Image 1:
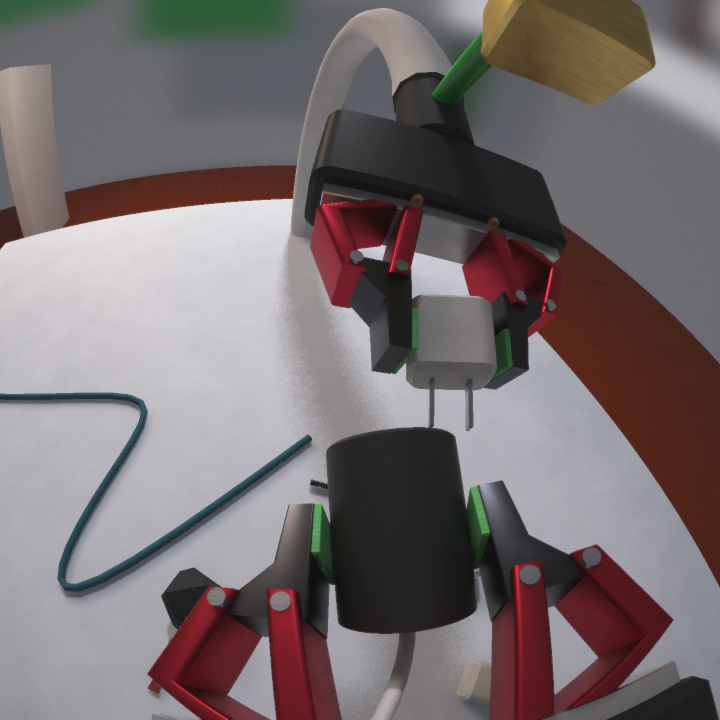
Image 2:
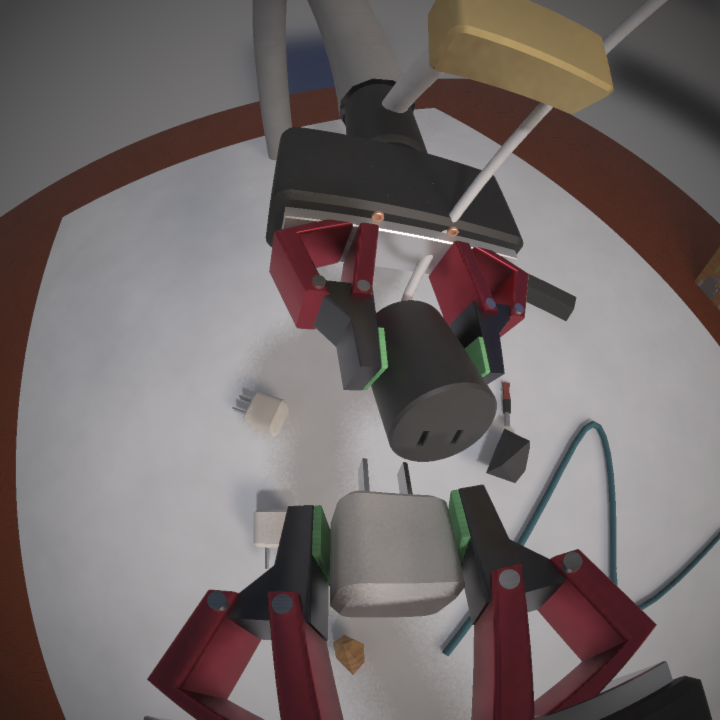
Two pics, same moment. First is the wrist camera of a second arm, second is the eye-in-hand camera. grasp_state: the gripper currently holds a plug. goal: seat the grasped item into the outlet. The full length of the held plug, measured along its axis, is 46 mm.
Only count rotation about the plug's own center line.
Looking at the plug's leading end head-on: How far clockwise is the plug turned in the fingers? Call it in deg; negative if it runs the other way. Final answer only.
-19
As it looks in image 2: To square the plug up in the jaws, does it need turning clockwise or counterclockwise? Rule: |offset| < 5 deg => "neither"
Counterclockwise
